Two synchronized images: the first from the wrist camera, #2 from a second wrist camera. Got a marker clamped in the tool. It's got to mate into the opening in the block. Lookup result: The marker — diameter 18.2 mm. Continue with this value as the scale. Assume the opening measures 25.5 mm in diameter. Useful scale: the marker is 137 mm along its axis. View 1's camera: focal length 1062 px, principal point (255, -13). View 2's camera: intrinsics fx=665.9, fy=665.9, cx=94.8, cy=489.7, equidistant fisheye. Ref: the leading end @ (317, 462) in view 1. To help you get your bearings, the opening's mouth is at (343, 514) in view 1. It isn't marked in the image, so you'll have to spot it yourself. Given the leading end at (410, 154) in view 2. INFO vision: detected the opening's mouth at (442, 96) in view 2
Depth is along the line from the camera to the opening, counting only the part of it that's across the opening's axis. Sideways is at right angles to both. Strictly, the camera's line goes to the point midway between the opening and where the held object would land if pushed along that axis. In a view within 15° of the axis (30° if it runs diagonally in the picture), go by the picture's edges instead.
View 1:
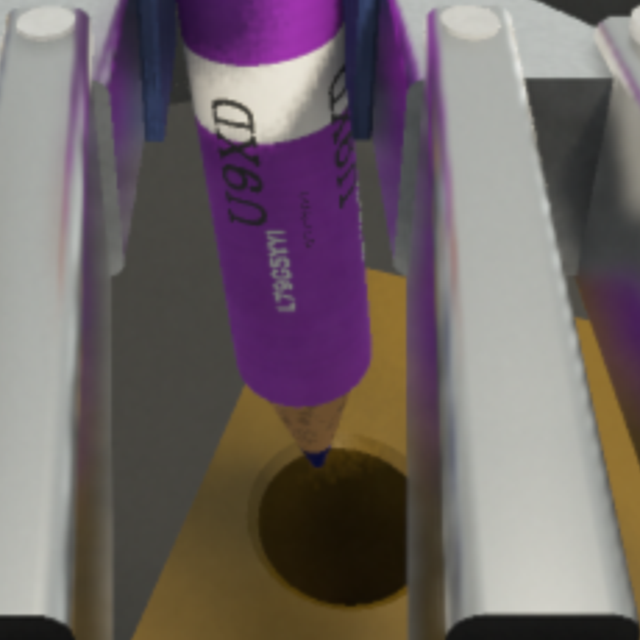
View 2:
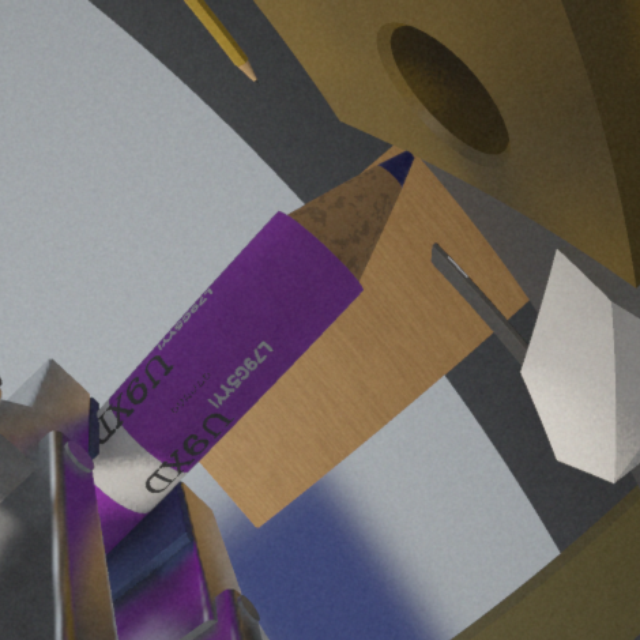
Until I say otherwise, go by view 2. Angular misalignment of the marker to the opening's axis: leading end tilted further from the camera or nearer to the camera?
Nearer
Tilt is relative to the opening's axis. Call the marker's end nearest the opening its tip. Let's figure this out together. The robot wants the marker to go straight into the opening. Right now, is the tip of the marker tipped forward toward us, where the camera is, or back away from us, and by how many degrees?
Forward toward us, 2 degrees.
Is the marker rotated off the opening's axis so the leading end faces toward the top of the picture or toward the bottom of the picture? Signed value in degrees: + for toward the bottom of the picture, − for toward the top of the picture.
-6
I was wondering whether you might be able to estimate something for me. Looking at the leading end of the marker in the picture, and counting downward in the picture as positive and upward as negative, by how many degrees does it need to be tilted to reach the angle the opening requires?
+6°
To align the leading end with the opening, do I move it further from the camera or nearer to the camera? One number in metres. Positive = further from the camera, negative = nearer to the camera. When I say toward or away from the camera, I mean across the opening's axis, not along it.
-0.0018
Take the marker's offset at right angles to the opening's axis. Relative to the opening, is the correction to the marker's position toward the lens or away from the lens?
Toward the lens
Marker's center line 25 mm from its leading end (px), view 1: (301, 335)
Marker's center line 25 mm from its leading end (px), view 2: (308, 263)
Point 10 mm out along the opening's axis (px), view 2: (400, 131)
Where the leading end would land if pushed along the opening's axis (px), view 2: (454, 117)
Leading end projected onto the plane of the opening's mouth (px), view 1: (316, 510)
